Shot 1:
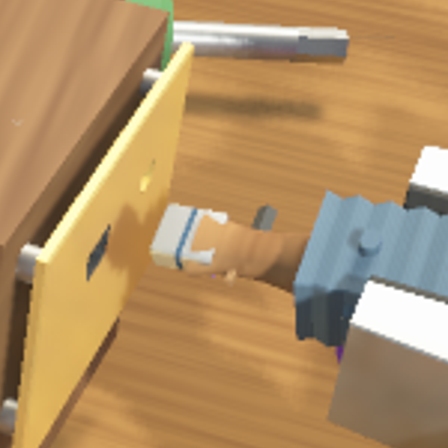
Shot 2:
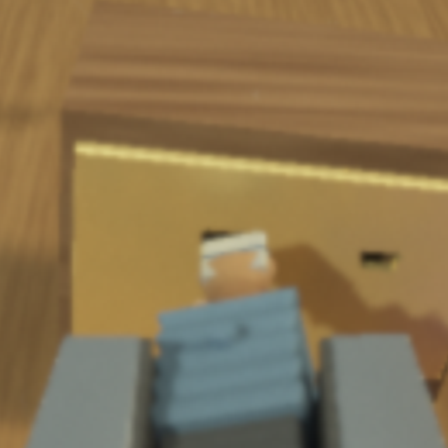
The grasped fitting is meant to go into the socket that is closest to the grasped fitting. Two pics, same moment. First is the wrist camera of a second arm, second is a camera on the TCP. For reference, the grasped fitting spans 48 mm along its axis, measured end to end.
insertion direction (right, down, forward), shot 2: [-0.02, -0.58, 0.82]

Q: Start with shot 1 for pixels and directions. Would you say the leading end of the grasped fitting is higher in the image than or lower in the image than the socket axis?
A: higher
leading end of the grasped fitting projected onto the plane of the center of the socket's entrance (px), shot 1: [102, 218]
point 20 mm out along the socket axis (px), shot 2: [230, 346]

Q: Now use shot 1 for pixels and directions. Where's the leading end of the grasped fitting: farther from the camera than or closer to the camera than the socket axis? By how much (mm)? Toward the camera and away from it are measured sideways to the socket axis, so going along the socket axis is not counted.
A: closer, 4 mm
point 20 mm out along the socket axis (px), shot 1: [236, 297]
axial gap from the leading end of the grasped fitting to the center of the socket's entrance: 8 mm
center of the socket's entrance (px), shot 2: [231, 247]
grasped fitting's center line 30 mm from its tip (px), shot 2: [238, 400]
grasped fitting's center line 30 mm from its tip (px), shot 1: [386, 280]

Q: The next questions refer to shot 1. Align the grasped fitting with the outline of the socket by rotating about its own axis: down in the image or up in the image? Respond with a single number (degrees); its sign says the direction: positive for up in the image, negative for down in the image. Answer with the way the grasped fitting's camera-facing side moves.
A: 19

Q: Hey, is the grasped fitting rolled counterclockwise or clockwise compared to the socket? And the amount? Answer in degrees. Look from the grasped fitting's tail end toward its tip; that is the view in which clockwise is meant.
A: counterclockwise, 19°
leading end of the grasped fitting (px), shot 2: [236, 251]
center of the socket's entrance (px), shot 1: [97, 254]

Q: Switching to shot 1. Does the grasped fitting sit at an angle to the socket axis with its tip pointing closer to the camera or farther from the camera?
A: farther

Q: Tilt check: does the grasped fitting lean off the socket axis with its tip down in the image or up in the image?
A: down

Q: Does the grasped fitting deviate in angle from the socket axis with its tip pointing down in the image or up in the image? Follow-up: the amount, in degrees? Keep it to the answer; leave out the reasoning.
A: down, 5°
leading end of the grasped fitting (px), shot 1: [160, 236]
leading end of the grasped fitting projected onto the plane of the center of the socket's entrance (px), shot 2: [237, 213]
